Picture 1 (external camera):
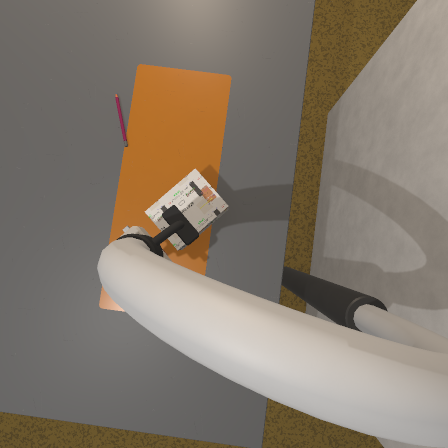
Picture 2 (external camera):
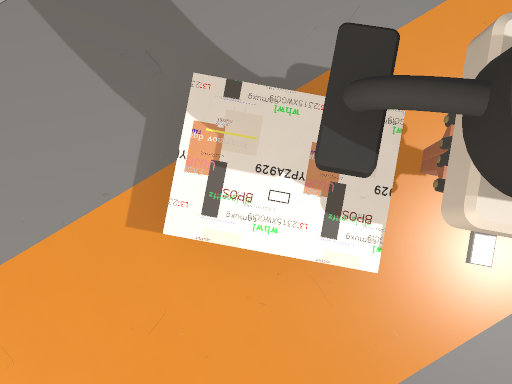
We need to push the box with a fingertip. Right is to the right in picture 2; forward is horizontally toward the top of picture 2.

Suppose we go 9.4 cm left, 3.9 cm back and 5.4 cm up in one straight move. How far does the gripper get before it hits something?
About 3.9 cm
